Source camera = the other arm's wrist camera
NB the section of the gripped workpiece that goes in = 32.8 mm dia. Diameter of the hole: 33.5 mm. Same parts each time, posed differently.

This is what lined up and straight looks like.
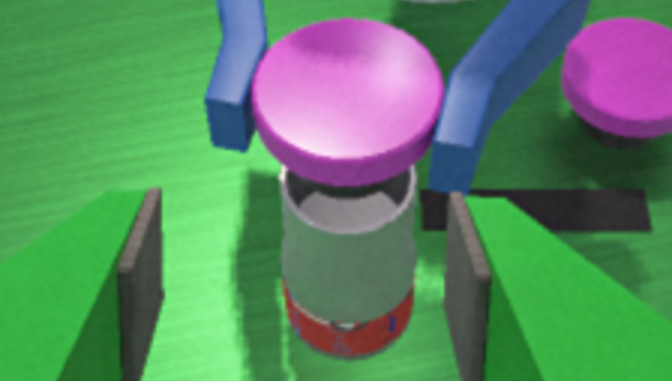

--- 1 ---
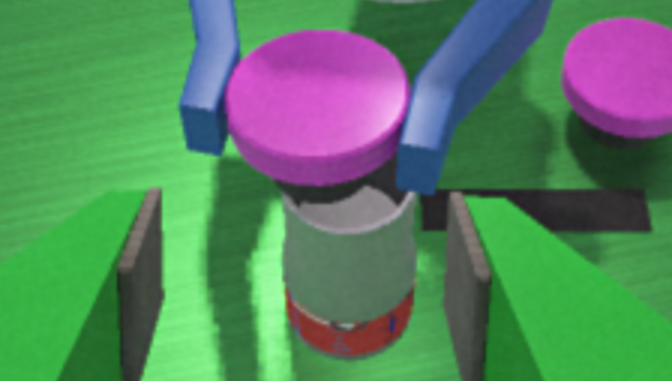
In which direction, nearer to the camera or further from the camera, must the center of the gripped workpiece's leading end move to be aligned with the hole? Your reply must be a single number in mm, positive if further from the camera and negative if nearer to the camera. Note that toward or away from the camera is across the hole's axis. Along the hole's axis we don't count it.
-3.1
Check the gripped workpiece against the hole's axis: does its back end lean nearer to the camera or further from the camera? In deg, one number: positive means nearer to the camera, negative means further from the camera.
-4
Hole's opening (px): [347, 175]

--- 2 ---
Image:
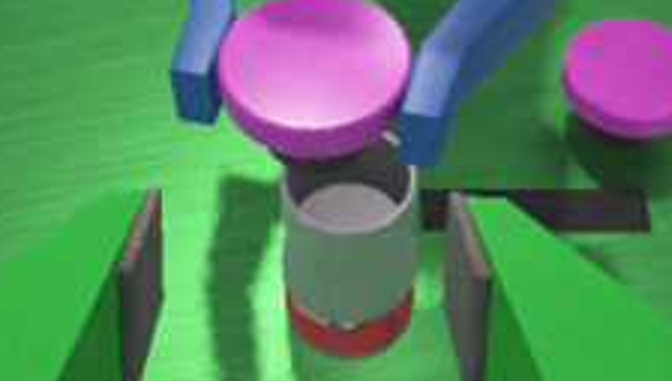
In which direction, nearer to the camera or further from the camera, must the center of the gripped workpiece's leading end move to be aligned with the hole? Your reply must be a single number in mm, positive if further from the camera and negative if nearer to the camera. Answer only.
-2.5
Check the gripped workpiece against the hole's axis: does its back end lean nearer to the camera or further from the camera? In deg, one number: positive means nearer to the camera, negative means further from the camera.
0
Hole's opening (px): [347, 175]

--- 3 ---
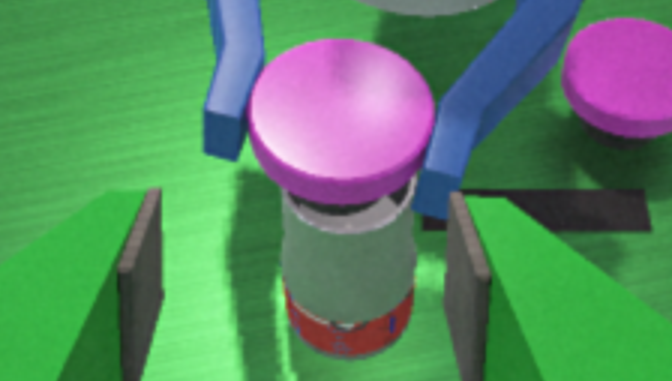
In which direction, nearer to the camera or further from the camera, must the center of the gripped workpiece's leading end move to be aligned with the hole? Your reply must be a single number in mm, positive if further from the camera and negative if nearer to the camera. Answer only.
-0.7
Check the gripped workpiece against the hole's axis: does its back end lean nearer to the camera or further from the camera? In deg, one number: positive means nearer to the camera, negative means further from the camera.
1
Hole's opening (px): [347, 175]

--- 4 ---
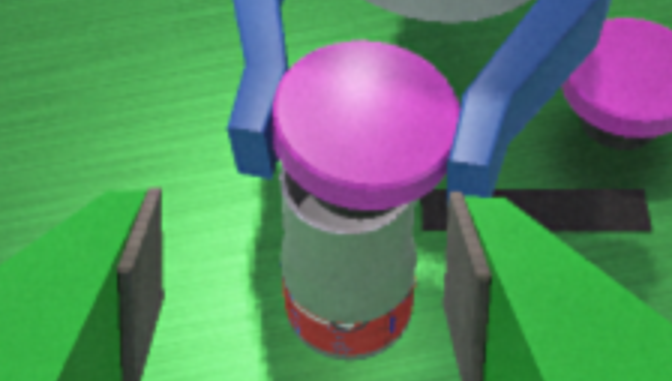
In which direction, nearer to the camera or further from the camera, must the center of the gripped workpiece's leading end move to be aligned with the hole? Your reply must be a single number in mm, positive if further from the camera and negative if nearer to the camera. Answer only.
1.1
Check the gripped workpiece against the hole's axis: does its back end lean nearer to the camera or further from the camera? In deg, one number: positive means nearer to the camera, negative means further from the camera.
1
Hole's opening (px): [347, 175]

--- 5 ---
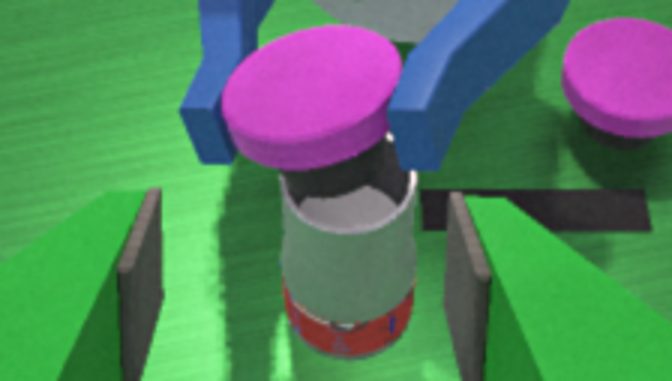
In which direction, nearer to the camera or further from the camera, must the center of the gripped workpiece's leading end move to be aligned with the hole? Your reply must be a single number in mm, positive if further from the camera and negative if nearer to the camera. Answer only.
-1.5
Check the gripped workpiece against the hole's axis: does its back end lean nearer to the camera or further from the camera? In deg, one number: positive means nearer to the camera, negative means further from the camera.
-12
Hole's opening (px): [347, 175]

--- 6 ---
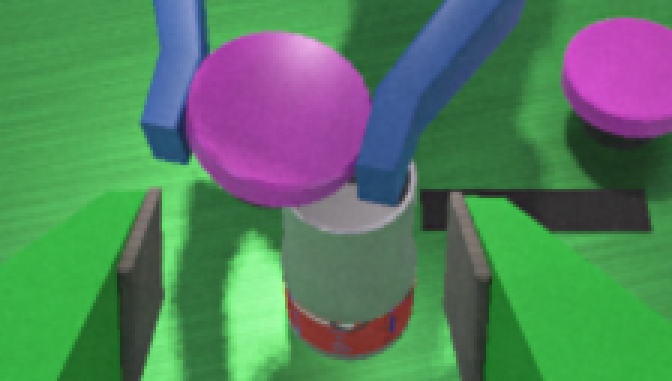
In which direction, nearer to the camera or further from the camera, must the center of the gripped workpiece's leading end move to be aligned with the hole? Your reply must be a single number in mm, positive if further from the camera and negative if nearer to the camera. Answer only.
-3.4
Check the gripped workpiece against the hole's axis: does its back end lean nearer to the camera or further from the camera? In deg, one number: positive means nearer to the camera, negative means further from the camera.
7
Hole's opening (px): [347, 175]

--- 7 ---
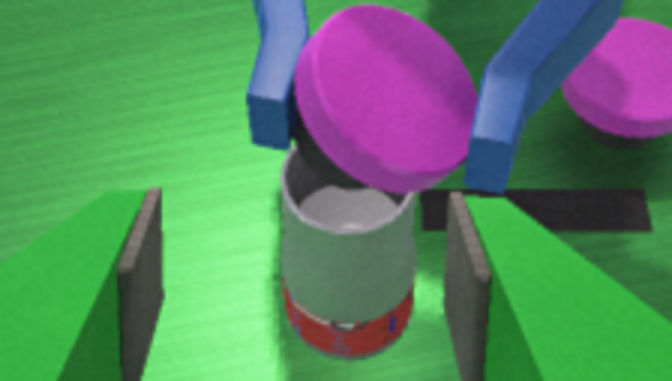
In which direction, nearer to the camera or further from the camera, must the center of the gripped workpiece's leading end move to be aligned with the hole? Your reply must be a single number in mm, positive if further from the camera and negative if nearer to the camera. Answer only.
1.9
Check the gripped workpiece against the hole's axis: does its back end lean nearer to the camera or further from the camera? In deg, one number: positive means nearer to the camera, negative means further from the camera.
7
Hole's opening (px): [347, 175]
